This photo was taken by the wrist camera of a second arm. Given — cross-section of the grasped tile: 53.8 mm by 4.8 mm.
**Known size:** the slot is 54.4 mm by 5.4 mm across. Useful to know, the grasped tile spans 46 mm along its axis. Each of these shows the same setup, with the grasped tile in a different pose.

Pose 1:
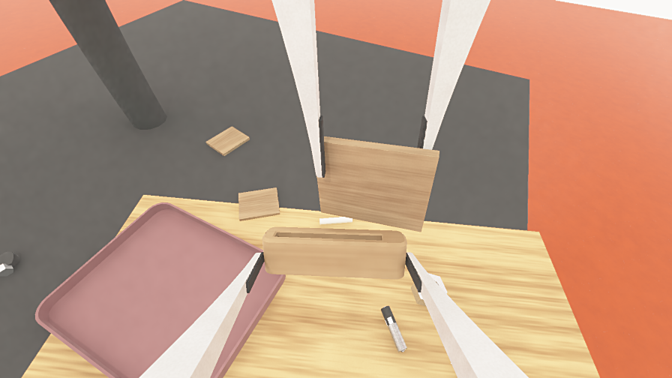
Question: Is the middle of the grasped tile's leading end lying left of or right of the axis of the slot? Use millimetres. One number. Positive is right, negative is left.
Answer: +22
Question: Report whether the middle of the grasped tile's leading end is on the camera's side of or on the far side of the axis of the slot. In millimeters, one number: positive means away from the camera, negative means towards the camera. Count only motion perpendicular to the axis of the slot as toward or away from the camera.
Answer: +10
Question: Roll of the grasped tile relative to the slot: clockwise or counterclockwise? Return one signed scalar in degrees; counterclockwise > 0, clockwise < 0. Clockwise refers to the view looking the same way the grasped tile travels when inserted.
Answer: -14
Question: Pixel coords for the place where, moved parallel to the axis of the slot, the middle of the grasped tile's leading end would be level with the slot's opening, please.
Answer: (369, 226)
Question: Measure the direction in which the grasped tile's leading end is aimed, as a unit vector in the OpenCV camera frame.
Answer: [0.04, 0.75, 0.66]
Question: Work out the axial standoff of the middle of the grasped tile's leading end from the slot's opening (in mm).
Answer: 5 mm

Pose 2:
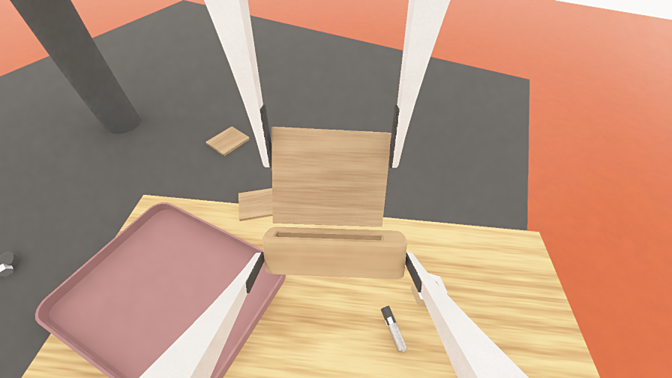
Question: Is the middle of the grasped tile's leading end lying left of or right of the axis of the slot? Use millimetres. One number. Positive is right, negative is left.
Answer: 0
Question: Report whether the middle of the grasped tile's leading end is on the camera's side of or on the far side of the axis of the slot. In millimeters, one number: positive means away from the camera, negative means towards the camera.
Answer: 0
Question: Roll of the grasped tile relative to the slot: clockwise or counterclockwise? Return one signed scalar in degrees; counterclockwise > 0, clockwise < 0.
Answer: +6
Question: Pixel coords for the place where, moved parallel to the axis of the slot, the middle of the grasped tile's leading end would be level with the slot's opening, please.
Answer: (328, 235)
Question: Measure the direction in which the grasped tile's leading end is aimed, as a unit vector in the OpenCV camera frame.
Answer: [-0.05, 0.96, 0.28]
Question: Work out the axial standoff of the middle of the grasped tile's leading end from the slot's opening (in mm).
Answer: 7 mm

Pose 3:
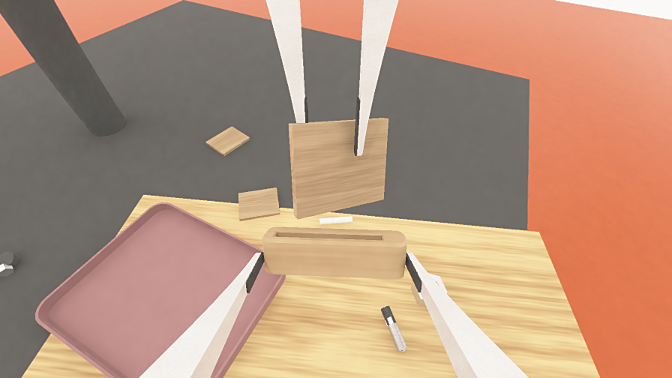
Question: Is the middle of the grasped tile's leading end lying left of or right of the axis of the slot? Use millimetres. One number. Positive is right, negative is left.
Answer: +7
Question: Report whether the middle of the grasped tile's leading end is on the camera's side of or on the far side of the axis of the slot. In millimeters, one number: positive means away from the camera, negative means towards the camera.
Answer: +14
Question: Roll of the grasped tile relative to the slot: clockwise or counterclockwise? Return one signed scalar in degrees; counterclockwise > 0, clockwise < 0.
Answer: +34
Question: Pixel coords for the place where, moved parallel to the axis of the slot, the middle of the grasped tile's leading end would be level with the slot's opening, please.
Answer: (341, 222)
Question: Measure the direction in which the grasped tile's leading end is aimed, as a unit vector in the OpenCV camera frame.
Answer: [0.00, 0.94, 0.34]
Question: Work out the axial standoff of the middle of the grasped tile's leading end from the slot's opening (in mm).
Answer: 9 mm

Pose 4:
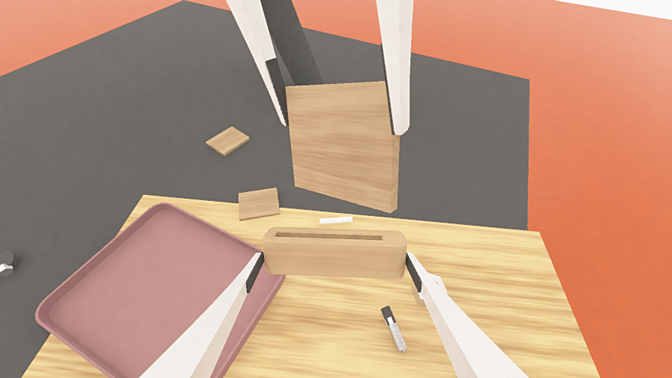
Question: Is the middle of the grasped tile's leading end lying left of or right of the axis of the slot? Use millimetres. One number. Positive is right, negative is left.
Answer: +6
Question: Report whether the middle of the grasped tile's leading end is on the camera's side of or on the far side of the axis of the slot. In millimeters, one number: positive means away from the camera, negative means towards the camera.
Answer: -12
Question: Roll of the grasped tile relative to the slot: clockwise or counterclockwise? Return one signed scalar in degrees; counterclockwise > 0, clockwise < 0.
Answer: -37
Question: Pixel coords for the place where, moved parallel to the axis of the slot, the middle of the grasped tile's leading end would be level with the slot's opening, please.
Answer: (339, 247)
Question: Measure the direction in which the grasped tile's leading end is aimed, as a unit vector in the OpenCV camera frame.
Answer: [0.04, 0.94, 0.35]
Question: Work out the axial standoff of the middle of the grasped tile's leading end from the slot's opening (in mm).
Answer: 26 mm
